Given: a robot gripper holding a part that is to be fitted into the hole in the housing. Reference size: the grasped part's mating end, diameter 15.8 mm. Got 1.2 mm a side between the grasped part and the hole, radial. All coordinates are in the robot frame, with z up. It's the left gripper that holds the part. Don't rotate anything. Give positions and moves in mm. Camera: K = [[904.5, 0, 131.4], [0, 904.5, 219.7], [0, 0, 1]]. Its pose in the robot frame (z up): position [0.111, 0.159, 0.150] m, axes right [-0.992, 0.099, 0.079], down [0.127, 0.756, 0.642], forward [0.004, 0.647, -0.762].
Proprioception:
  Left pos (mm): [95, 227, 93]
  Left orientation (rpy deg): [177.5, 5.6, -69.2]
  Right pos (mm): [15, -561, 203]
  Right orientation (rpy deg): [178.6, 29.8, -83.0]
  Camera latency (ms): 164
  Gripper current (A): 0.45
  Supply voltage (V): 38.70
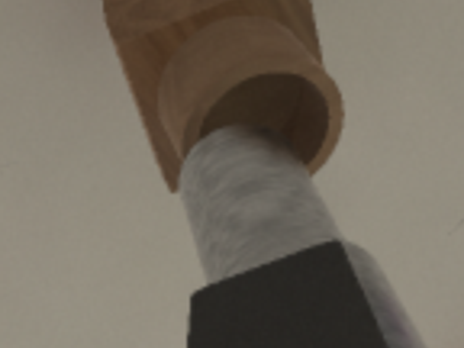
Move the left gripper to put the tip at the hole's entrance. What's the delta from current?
[-4, -2, -6]
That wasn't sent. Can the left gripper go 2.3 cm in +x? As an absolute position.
[118, 227, 93]
